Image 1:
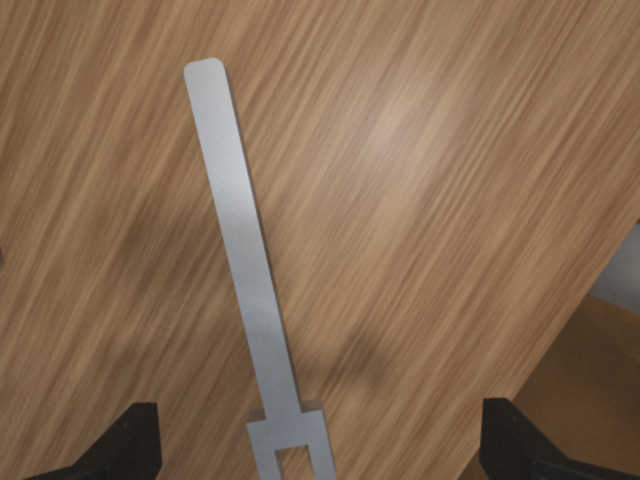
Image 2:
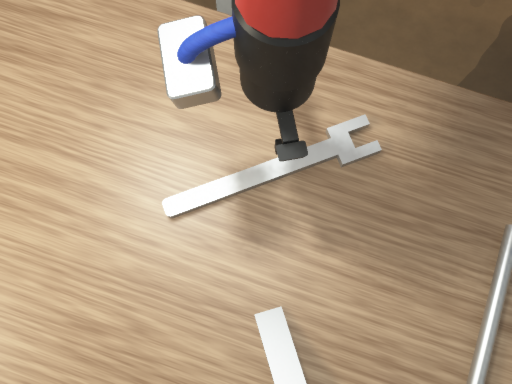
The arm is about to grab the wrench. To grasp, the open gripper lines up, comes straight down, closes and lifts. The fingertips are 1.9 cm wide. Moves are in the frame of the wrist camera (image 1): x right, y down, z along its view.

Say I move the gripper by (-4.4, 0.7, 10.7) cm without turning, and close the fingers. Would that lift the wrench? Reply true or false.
true

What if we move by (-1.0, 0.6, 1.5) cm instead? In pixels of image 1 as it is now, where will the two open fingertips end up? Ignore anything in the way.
(149, 428) and (427, 424)

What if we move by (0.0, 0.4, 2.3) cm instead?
(191, 408) and (449, 405)

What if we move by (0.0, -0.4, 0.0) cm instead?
(160, 421) and (480, 416)

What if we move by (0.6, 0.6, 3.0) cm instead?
(215, 403) and (459, 400)

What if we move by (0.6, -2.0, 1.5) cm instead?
(202, 344) and (478, 340)

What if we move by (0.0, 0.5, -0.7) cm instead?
(147, 471) and (493, 467)

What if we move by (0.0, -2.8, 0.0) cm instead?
(160, 331) and (480, 327)
